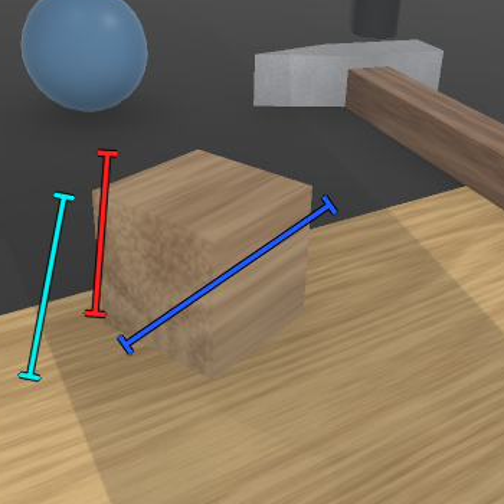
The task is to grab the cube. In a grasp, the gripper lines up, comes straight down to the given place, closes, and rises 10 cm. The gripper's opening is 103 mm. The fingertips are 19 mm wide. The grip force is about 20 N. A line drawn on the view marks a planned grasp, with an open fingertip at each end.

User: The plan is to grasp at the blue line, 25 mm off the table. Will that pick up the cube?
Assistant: Yes
